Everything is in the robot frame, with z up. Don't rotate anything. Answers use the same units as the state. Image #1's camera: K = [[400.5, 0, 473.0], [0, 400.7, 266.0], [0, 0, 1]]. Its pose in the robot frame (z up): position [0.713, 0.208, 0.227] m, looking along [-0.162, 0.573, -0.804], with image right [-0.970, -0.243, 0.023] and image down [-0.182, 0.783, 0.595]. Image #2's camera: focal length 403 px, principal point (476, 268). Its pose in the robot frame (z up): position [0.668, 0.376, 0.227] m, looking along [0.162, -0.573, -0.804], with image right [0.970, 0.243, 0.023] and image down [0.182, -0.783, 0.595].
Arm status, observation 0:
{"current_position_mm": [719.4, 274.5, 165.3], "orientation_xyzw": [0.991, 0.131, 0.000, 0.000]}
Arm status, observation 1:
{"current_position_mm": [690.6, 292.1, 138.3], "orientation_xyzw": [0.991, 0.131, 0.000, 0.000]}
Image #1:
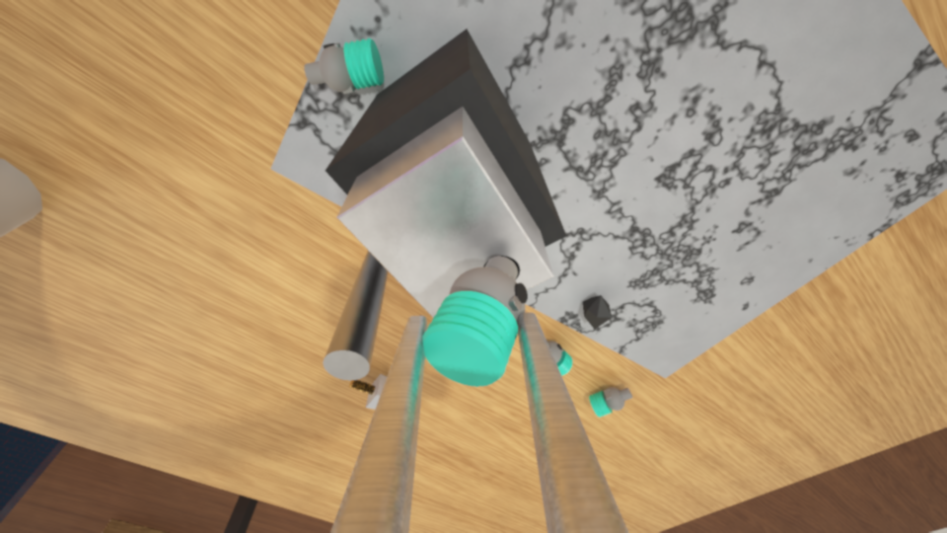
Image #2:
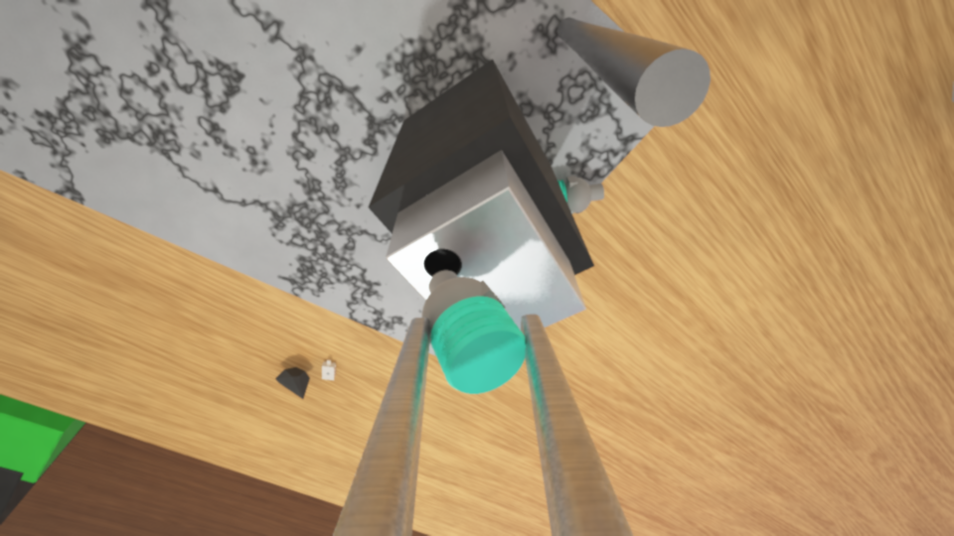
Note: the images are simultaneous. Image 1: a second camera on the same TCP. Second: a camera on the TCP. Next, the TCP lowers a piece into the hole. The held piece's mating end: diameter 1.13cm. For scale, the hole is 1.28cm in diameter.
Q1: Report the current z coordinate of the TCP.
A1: 138.3

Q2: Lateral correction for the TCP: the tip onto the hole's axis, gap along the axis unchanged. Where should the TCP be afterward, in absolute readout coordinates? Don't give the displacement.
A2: [689.3, 296.7, 138.3]
